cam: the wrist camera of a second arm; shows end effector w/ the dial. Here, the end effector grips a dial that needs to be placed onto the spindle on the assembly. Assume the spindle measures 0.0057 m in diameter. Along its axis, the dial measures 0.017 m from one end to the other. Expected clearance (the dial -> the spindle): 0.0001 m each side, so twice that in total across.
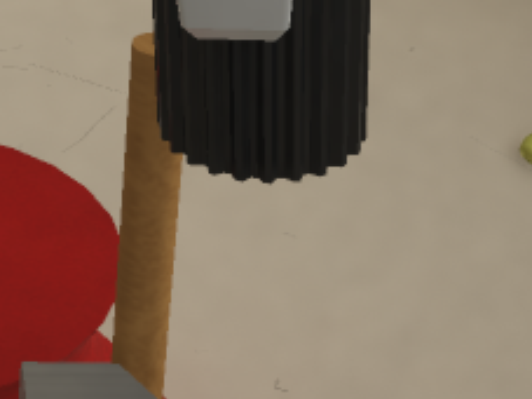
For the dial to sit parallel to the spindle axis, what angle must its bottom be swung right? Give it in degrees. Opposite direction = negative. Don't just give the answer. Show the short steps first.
Bottom at (259, 124)
10 mm back along its center line: (258, 10)
If it were straight, that would be at (272, 6)
The difference has a component of 13.3 px left
At about 13.71 px/mm, that's 13.3 / 13.71 = 1.0 mm
Its upper end leans asin(1.0 / 10) = 6° that way, so its bottom points right
Final answer: -6

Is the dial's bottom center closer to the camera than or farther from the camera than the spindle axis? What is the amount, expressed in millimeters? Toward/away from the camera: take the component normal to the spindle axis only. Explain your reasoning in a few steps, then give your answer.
Bottom at (259, 124), spindle at (161, 44)
Gap along the axis ≈ 2.9 mm
Pushed straight on, it lands at (256, 156)
Its miss has a component of 99.4 px closer to the camera
Scale that way ≈ 5.11 px/mm
Offset = 99.4 / 5.11 = 19.5 mm
Final answer: 19.5 mm closer

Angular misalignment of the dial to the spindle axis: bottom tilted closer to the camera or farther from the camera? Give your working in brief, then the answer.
If it were straight, the dial would be seen about 62° from end-on
It's seen about 58° from end-on
Its upper end leans 62 - 58 = 4° closer to the camera, so its bottom points farther from the camera
Final answer: farther

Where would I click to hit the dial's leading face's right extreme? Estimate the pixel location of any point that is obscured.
(357, 128)

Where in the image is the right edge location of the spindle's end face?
(191, 47)

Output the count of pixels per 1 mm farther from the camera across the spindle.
4.3

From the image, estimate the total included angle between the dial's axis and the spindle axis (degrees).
7
